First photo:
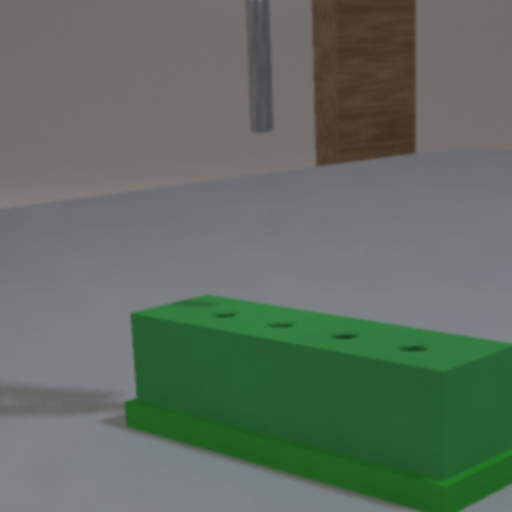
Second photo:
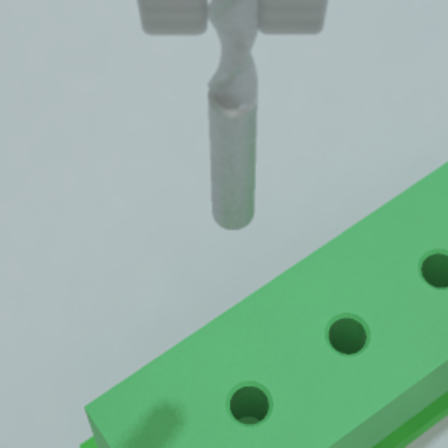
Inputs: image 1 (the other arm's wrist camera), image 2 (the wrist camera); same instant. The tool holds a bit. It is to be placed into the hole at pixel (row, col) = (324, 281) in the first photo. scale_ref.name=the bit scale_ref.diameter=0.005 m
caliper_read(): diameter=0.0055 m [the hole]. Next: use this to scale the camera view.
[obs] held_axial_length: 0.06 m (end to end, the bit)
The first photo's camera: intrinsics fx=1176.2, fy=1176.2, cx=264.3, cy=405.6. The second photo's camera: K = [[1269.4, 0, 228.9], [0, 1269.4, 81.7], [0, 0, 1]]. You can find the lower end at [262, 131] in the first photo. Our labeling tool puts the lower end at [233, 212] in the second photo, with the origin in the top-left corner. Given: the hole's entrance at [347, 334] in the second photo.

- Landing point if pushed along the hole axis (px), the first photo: [269, 308]

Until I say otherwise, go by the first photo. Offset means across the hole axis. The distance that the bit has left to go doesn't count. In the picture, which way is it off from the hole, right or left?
left

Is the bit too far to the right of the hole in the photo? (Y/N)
N
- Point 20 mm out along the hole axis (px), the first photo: [278, 229]
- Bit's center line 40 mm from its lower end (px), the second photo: [232, 18]
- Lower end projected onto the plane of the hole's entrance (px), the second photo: [233, 330]
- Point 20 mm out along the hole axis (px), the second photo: [359, 279]
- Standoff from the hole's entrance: 0.0387 m

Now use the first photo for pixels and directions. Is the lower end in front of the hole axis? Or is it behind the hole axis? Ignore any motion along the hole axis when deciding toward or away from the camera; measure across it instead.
Behind

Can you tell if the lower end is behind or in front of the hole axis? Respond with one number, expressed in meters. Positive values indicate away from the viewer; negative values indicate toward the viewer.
0.0160
